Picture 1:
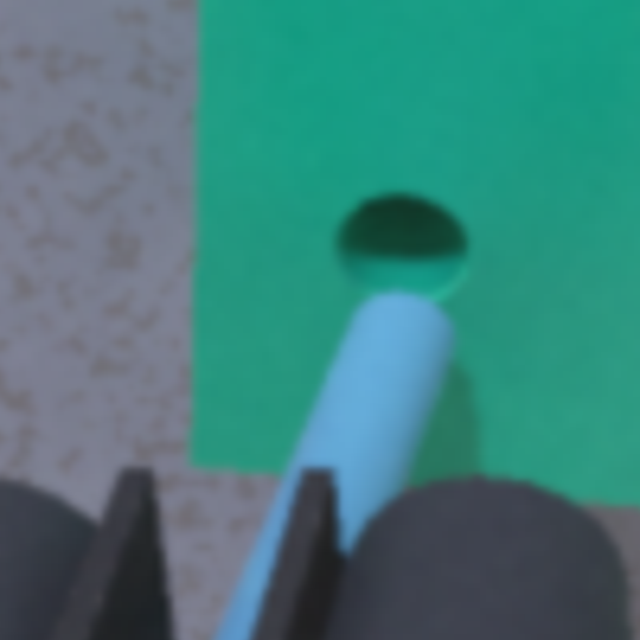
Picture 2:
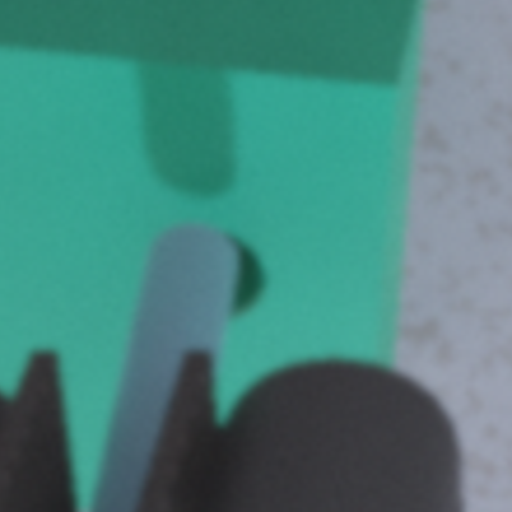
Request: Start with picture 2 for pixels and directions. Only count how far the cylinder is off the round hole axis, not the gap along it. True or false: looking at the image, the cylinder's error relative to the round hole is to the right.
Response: False
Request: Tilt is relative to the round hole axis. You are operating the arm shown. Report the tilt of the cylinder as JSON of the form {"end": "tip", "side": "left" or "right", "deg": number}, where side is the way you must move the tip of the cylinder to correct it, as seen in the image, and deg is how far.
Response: {"end": "tip", "side": "right", "deg": 5}
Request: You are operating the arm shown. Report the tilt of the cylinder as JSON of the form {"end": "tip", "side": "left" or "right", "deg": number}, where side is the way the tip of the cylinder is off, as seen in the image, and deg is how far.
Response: {"end": "tip", "side": "left", "deg": 5}
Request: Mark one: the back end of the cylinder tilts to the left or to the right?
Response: right
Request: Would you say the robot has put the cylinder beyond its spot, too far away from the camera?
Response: No
